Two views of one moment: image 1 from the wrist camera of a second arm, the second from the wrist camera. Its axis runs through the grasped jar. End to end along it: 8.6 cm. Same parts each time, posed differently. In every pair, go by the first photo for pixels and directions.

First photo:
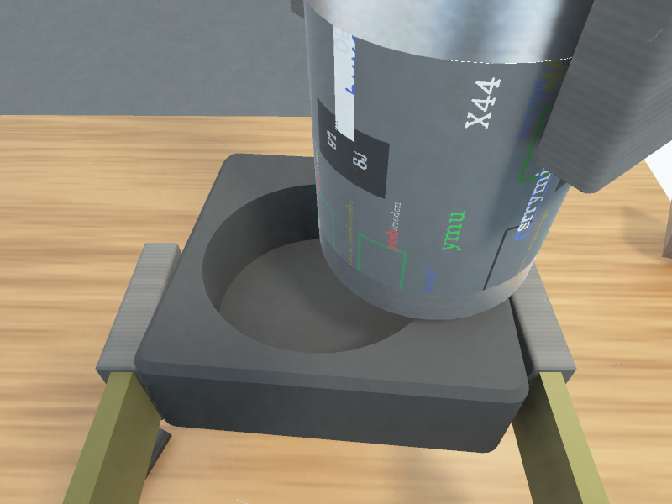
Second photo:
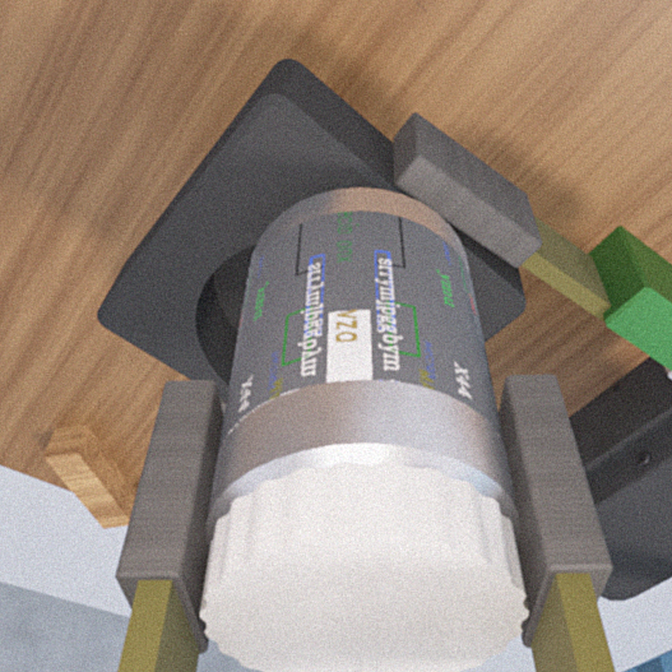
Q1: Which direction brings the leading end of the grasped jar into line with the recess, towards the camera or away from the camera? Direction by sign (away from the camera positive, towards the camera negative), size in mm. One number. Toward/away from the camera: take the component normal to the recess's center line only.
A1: -4.2
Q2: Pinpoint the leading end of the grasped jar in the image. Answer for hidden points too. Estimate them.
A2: (423, 235)
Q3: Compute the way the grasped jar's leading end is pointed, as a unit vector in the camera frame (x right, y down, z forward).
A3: [0.02, 0.65, 0.76]
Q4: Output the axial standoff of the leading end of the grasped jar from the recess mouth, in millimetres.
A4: 5.1

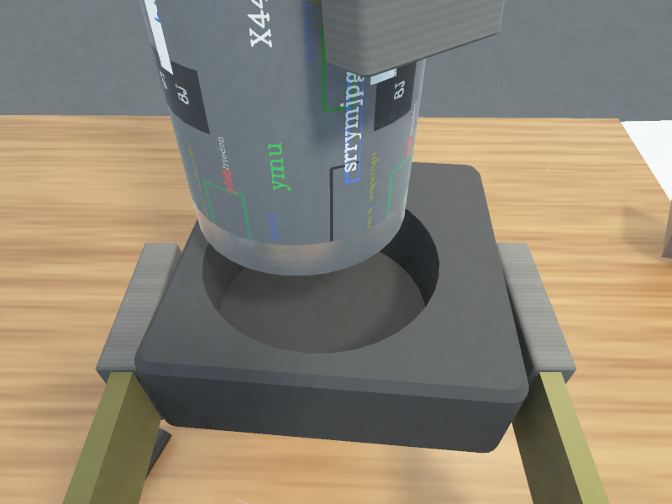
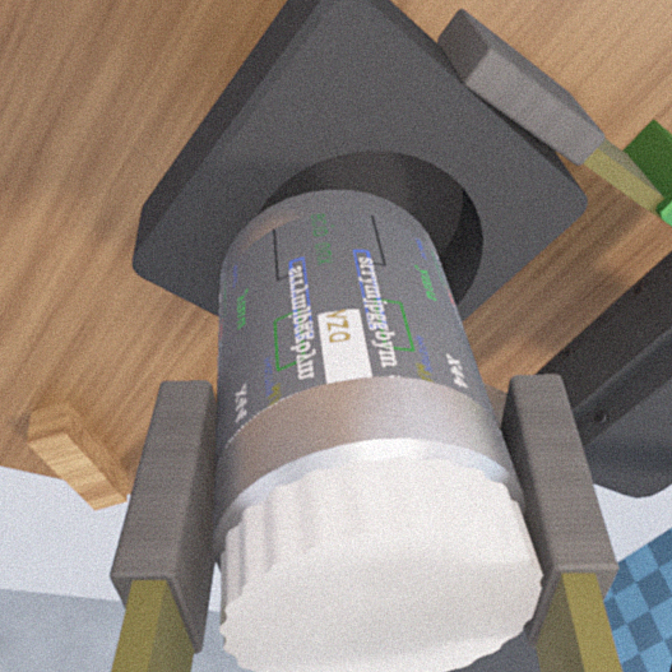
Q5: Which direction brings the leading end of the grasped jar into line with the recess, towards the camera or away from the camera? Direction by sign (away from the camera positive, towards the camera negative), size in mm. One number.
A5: -8.8
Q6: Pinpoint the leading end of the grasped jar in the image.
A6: (302, 206)
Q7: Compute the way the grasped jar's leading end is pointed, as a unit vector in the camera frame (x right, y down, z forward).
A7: [0.00, 0.71, 0.70]
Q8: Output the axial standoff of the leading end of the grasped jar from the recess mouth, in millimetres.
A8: 8.6

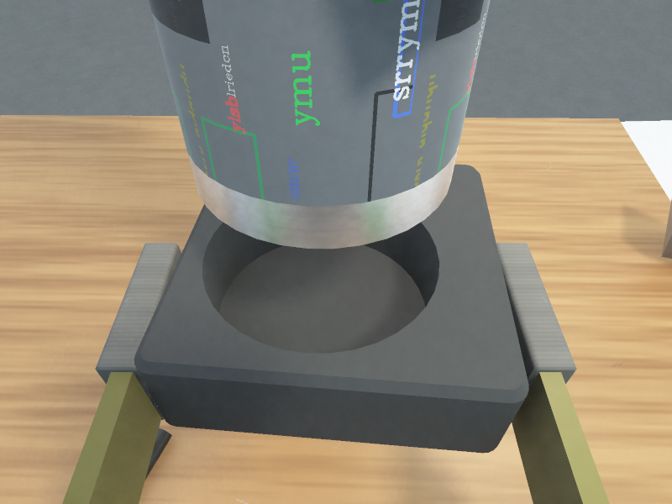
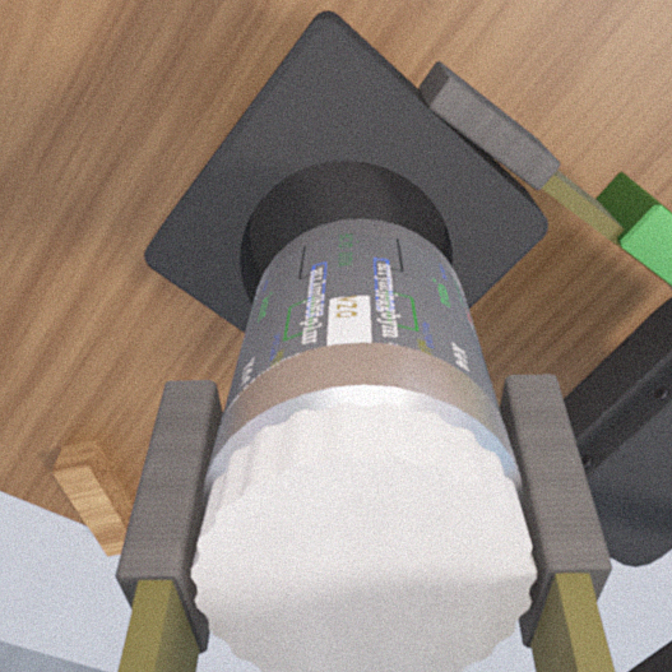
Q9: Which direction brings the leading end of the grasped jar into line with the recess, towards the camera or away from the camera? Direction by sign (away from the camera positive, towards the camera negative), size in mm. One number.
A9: 3.5
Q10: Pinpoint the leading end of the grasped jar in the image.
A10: (323, 169)
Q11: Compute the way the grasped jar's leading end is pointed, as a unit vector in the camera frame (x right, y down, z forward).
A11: [0.00, 0.71, 0.70]
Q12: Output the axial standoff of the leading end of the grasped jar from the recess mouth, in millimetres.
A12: 28.4

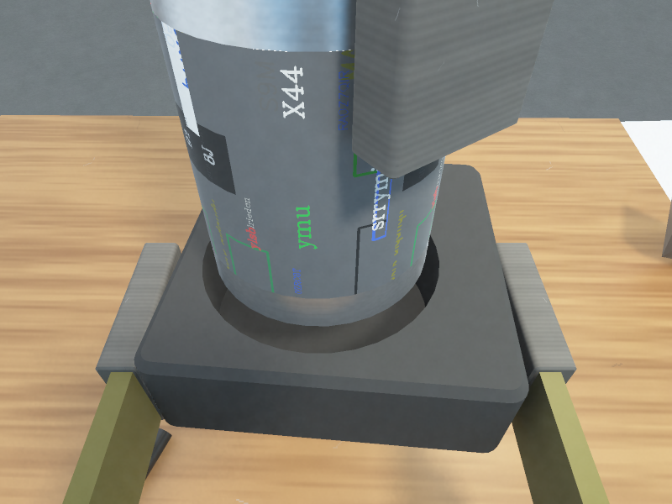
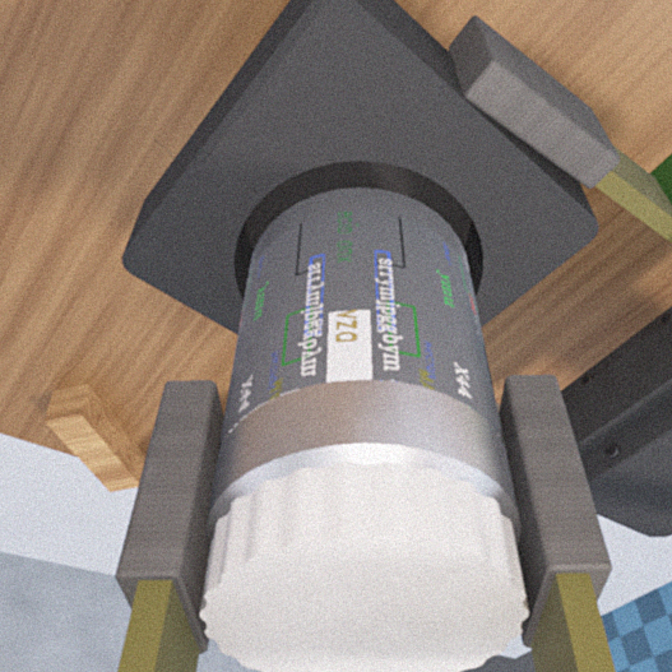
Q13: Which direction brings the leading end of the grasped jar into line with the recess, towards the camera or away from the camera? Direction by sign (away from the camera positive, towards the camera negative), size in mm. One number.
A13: 0.0
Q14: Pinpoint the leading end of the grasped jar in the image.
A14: (321, 247)
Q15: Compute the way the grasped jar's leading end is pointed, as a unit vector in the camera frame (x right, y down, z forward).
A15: [0.00, 0.71, 0.70]
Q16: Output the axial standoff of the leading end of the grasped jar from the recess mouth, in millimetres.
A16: 2.1

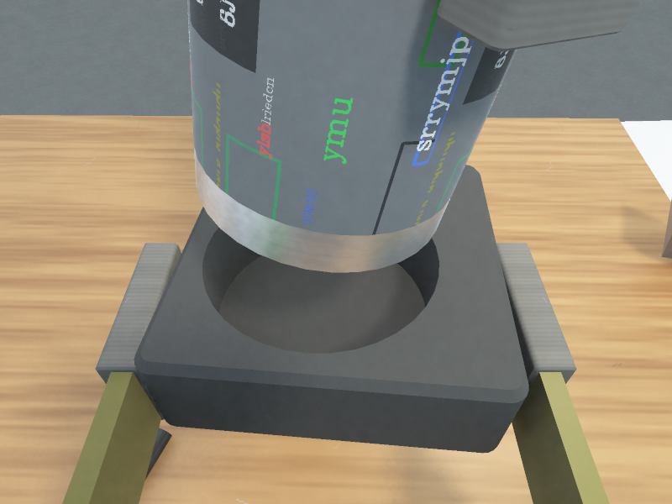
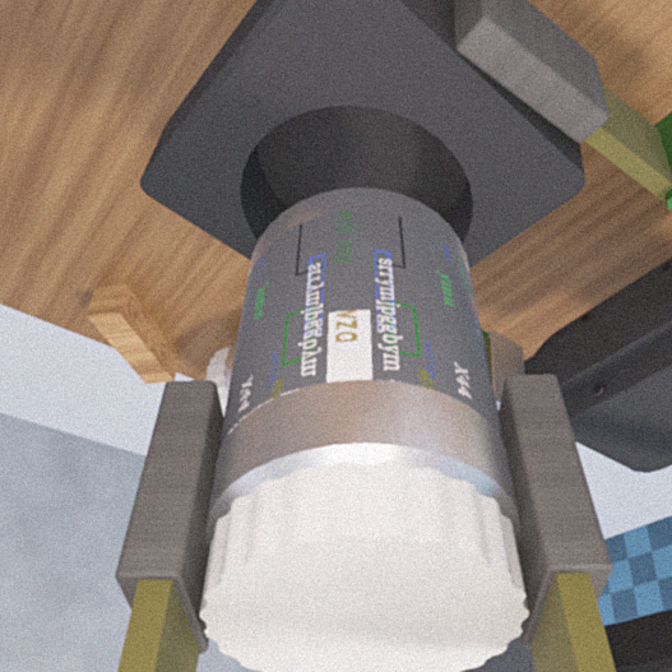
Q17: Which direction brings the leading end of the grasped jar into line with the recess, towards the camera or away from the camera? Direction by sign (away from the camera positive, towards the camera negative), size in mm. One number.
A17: 3.6
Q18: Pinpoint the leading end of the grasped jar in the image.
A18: (321, 189)
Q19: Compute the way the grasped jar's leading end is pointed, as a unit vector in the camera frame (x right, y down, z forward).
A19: [-0.17, 0.70, 0.70]
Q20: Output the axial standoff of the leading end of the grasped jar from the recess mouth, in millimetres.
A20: 23.4
